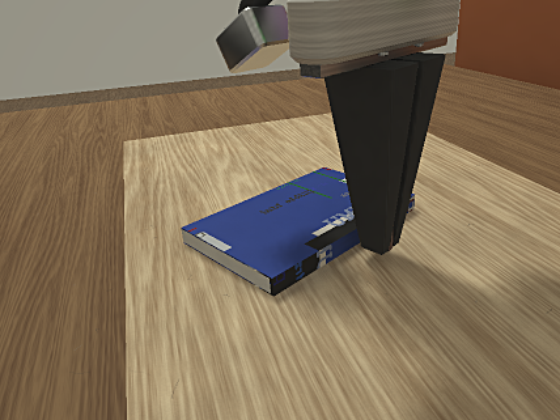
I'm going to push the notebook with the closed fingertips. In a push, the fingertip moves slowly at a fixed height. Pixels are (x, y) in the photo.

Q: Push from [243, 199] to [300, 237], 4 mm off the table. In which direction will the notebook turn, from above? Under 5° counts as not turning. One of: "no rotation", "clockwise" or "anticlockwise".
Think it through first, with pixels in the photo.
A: In the photo, it goes mostly right.
The center of mass is at [304, 217].
The push's line passes below the center of mass.
Pushing right, below the center of mass, turns it counterclockwise.
Answer: anticlockwise
